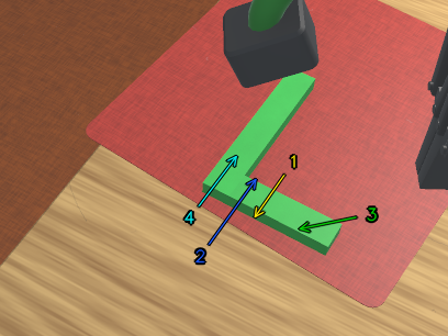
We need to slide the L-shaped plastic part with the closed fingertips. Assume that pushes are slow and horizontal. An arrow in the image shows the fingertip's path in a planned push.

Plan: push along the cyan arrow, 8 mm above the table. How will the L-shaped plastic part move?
It slides, and turns clockwise by about 20° (seen from above).
